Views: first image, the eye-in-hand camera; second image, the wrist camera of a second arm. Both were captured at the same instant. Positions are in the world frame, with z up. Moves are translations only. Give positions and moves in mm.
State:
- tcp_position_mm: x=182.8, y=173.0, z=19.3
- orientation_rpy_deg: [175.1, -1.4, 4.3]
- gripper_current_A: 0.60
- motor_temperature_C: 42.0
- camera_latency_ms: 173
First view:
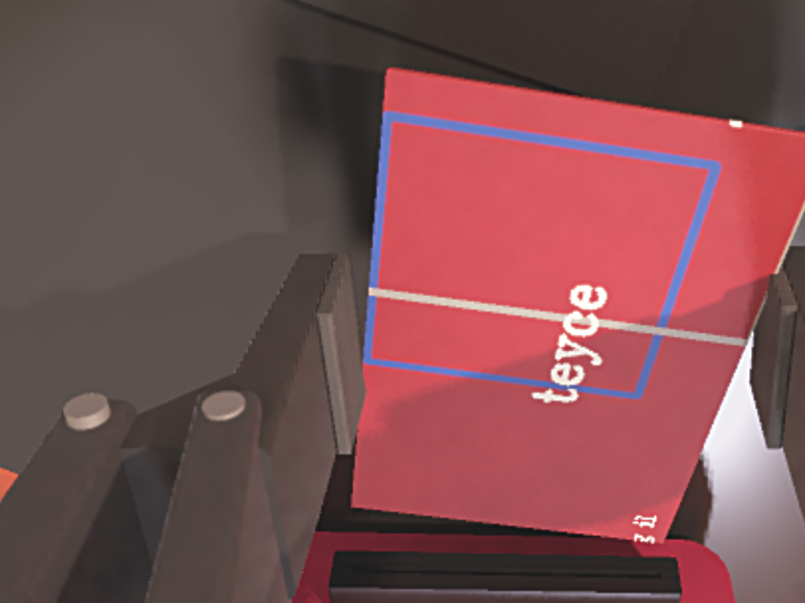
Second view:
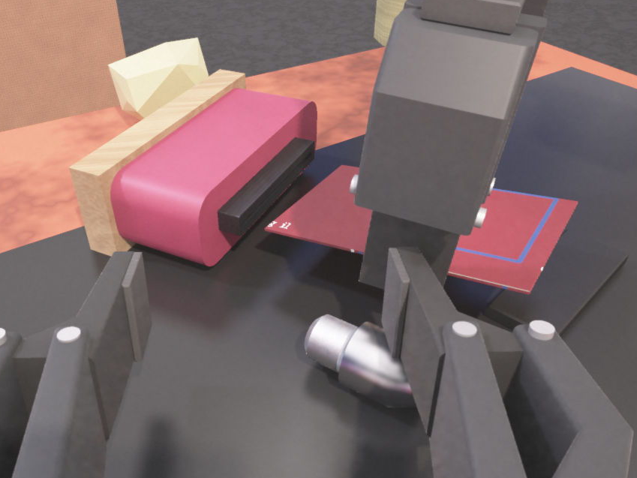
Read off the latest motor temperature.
42.0 C
